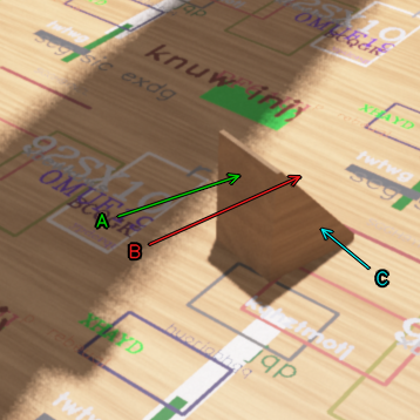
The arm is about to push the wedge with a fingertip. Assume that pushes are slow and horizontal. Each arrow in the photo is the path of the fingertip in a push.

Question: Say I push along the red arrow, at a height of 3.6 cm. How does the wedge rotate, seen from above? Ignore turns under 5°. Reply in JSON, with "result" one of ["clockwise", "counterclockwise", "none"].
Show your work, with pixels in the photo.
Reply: The push goes from (149, 244) to (299, 177).
In the photo, it goes mostly right.
The center of mass is at (274, 209). Projected to the push's height, it's at (278, 164).
The push's line passes below the center of mass.
Pushing right, below the center of mass, turns it counterclockwise.
Answer: {"result": "counterclockwise"}
